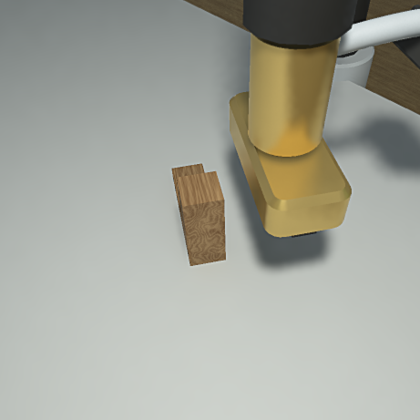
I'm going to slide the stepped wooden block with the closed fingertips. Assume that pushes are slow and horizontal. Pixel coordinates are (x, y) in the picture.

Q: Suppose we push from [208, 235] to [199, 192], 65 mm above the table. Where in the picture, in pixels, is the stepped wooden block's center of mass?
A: [199, 213]

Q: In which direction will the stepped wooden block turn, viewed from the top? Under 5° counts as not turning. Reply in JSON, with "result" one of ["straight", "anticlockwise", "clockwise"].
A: {"result": "straight"}
